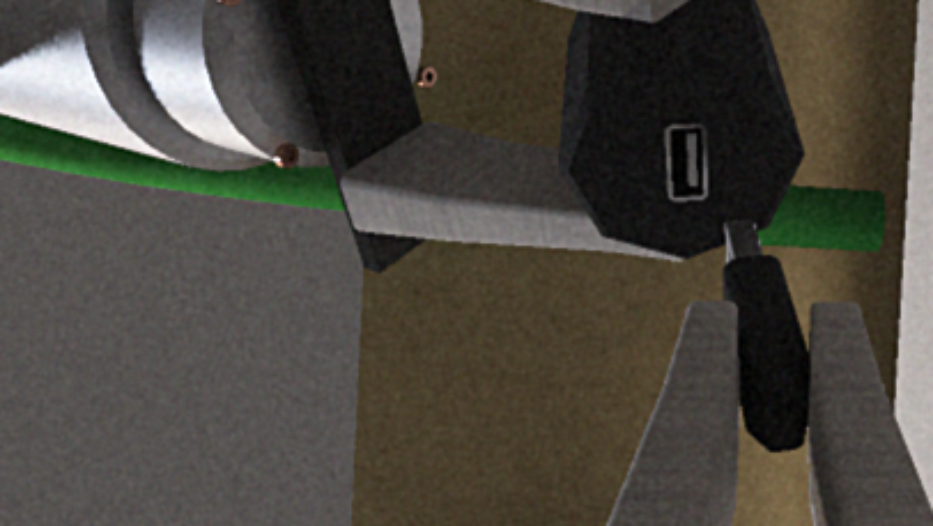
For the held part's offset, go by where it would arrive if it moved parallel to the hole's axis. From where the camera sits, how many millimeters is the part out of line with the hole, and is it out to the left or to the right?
6.3 mm, to the right
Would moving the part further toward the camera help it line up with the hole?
Yes
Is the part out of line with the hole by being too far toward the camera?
No
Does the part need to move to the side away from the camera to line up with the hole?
No
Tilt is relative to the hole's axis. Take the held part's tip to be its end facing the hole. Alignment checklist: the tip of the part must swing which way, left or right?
right
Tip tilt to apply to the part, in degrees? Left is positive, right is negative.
-3°
